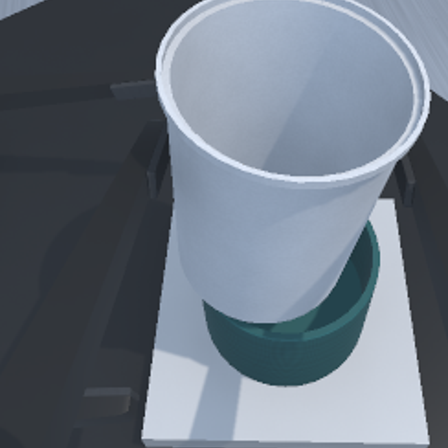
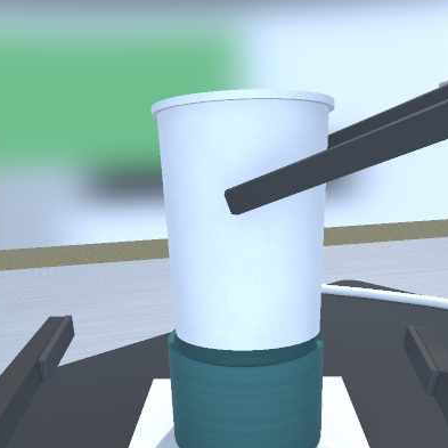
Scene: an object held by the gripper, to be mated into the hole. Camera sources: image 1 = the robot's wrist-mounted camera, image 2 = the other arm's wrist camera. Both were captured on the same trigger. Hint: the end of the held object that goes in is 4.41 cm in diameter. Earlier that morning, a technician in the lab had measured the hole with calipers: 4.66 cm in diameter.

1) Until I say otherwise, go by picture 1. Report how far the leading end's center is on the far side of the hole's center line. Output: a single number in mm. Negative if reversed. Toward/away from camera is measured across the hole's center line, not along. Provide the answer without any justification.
-0.8
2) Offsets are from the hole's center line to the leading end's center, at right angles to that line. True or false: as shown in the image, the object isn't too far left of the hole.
False
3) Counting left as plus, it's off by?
6.9 mm
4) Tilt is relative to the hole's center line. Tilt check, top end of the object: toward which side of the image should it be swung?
Left
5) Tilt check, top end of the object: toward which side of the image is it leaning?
Right
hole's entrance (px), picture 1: [287, 248]
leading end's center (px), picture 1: [261, 241]
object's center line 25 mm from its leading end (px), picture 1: [271, 189]
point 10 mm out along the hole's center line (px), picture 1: [288, 229]
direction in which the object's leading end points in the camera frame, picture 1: [-0.10, 0.67, 0.74]
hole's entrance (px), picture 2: [245, 334]
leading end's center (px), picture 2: [247, 328]
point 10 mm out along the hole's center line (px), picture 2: [244, 305]
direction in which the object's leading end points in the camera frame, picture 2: [0.03, 0.98, 0.21]
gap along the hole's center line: 4.7 mm
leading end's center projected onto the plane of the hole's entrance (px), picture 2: [247, 342]
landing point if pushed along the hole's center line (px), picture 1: [261, 250]
